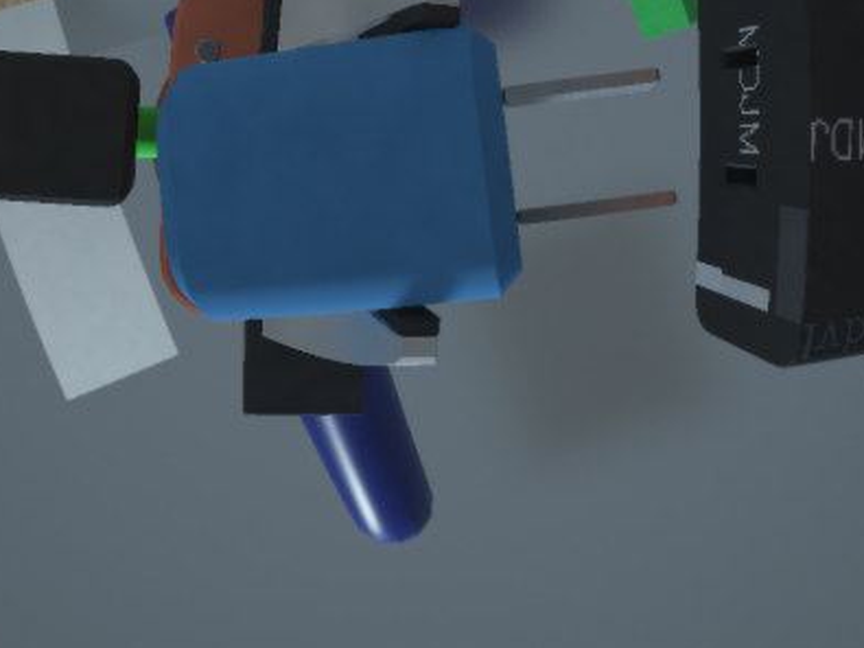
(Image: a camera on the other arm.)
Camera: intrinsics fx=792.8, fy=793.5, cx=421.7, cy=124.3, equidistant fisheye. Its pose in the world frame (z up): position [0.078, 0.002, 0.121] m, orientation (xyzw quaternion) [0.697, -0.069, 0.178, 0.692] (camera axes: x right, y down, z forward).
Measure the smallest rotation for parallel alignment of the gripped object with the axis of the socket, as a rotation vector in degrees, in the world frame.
[5, -7, -14]

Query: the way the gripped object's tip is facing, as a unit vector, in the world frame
[0.94, 0.26, 0.22]

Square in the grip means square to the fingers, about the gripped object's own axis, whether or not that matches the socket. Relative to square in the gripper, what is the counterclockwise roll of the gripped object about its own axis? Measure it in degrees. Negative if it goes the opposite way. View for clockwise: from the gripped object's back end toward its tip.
4.2

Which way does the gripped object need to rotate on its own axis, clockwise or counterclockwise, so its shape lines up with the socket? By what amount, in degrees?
clockwise, 6.4°

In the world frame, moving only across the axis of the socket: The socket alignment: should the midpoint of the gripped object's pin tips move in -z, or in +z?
-z

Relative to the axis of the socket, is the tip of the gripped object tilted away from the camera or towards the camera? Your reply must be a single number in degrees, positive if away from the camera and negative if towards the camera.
-14.8

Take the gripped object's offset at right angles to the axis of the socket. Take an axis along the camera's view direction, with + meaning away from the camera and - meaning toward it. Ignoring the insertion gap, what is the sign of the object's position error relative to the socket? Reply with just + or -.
+

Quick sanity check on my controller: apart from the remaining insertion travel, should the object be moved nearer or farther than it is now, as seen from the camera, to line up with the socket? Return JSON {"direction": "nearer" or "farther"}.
{"direction": "nearer"}

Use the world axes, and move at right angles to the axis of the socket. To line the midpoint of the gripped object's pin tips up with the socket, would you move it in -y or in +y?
+y

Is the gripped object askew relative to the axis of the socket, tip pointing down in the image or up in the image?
up

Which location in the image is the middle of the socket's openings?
(739, 117)

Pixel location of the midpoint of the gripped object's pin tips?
(663, 137)

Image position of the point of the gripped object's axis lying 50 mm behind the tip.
(210, 192)

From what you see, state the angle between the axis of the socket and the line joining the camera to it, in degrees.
58.5°

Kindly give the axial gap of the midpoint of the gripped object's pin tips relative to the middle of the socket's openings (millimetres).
8.1 mm

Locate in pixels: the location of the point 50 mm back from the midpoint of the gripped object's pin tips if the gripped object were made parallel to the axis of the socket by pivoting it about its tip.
(174, 139)

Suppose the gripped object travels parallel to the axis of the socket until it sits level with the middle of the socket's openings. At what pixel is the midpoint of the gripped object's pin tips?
(728, 137)
